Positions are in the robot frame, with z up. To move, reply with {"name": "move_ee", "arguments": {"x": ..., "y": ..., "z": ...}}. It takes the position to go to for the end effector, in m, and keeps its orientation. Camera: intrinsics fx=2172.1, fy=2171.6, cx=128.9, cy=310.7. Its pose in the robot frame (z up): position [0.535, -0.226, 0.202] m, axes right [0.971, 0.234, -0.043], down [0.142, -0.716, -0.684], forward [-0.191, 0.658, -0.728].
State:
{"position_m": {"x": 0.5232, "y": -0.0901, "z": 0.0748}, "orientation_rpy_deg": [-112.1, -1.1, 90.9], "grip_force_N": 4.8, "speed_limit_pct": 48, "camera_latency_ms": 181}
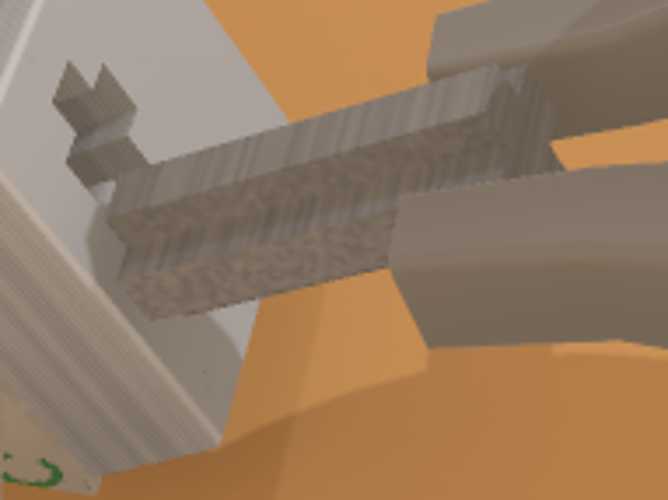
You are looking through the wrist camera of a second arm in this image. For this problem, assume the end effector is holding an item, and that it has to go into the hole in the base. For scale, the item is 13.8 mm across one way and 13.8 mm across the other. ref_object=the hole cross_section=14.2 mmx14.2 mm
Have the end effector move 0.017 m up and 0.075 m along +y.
{"name": "move_ee", "arguments": {"x": 0.5232, "y": -0.0151, "z": 0.0918}}
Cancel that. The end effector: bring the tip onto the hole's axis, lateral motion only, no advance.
{"name": "move_ee", "arguments": {"x": 0.5189, "y": -0.0822, "z": 0.0819}}
